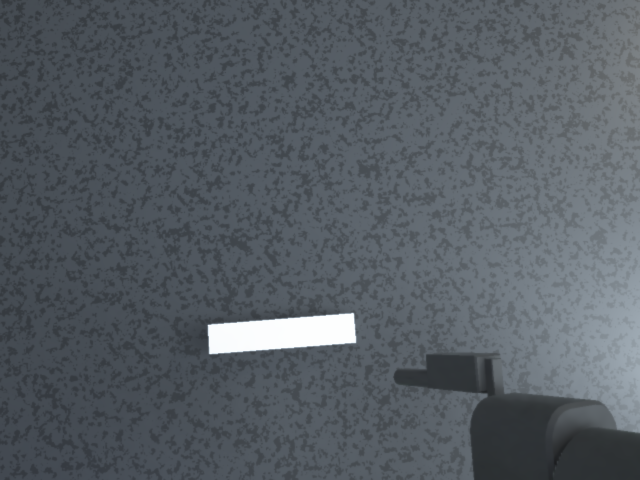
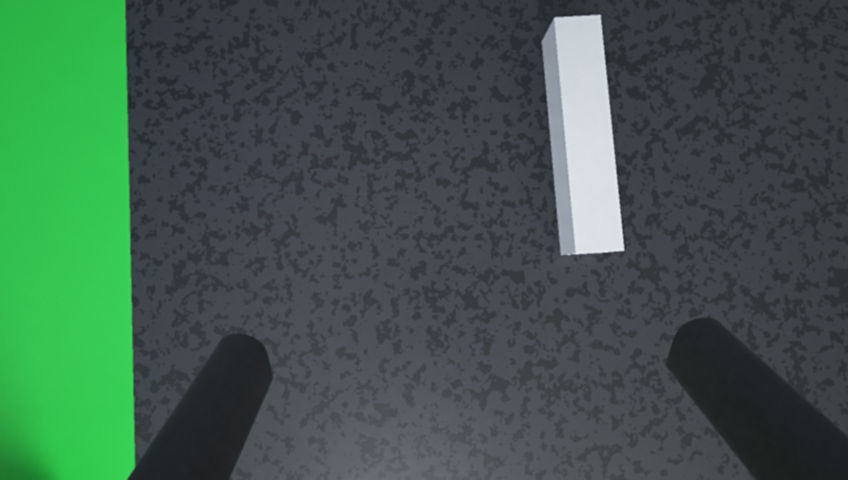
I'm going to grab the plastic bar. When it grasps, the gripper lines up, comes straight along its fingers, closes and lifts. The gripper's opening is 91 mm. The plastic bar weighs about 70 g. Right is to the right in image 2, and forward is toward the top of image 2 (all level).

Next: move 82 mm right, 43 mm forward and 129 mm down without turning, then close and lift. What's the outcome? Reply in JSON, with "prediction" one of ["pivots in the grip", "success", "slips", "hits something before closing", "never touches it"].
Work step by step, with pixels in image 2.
Open fingertips: (506, 227) and (666, 222)
Their height above the table: 11 mm
Way in: clear.
The fingers overlap it by 18 mm from their tips.
Width at the pads: 25 mm
Once gripped, the pads press on it head-on.
Weight: about 70 g
Center of mass: (580, 138)
The pads can hold that.
Answer: {"prediction": "success"}

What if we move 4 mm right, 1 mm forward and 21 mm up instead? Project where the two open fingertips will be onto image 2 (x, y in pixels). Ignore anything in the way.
(252, 377) and (761, 359)

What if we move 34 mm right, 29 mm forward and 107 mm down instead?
(421, 251) and (600, 245)
